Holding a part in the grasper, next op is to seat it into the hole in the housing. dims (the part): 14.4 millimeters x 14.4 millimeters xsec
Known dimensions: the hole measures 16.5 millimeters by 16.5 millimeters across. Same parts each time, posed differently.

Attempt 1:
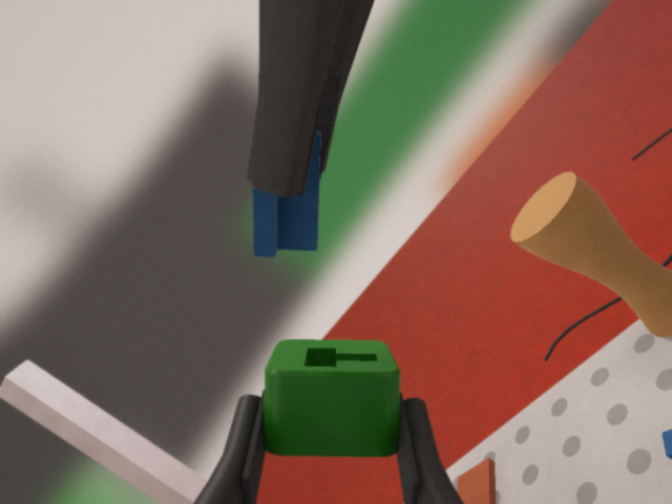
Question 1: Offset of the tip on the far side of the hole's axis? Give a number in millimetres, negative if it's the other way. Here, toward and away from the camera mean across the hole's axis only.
7.7
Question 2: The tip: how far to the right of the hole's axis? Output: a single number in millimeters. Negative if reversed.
-13.1
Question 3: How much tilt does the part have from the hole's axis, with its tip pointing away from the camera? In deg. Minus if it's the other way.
18
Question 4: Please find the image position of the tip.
(287, 247)
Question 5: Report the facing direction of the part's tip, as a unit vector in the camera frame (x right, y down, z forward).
[-0.04, 0.94, 0.34]

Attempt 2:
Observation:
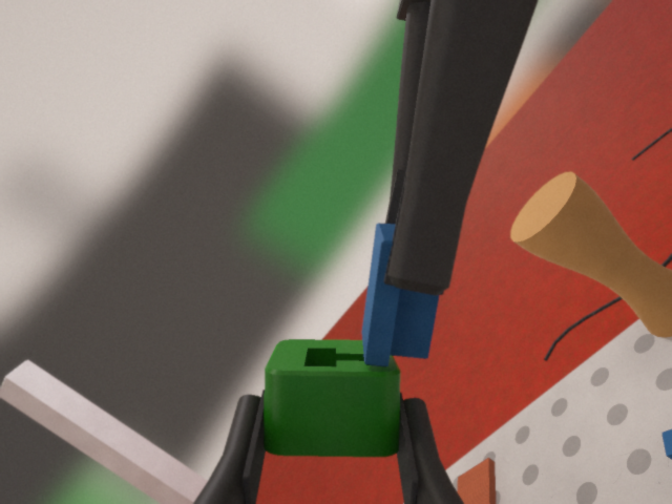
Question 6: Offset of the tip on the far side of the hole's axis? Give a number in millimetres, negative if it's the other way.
-0.9
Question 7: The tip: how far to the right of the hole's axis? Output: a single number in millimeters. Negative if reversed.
12.0
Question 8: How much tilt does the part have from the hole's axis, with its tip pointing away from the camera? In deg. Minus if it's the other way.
16
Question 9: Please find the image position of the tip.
(394, 352)
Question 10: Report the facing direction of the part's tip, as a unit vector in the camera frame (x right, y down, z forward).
[-0.10, 0.95, 0.30]

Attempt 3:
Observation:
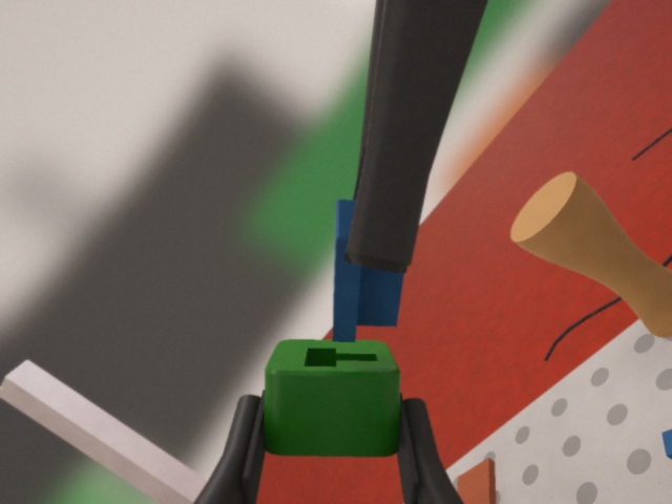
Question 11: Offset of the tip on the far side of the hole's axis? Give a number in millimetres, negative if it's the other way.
-0.1
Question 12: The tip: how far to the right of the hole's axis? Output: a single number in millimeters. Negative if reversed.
5.0
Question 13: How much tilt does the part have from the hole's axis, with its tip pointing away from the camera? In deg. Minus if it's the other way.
34
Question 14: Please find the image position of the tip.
(364, 320)
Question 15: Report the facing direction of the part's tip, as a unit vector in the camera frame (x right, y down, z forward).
[-0.02, 0.81, 0.58]

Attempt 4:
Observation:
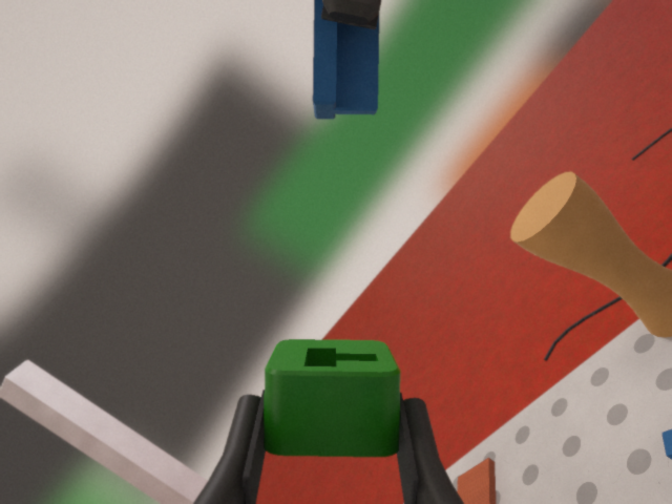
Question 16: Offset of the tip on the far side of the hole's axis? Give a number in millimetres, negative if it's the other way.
0.0
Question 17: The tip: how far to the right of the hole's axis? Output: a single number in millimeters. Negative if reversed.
0.0
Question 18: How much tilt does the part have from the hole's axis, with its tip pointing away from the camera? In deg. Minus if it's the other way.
0
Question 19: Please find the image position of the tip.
(345, 112)
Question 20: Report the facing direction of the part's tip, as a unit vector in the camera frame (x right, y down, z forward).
[-0.01, 1.00, 0.02]

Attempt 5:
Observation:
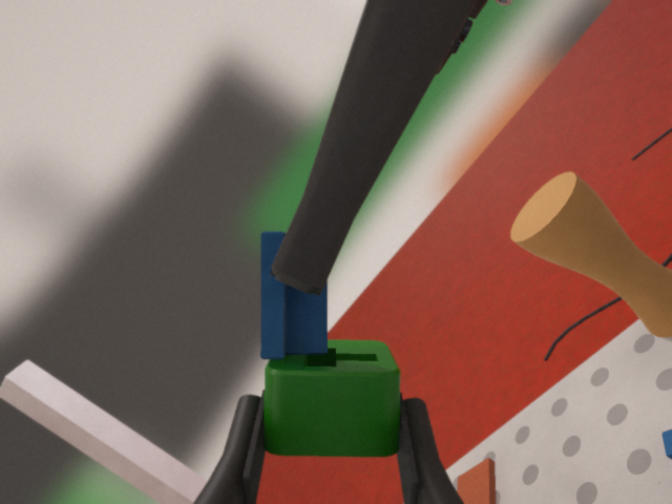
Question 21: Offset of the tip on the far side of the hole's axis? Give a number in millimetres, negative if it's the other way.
0.8
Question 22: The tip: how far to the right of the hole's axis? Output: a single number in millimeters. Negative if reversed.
-10.5
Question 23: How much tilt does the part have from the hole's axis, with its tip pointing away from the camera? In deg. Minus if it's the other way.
-2
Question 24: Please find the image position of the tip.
(296, 353)
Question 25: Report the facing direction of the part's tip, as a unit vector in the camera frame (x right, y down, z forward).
[0.00, 1.00, -0.02]
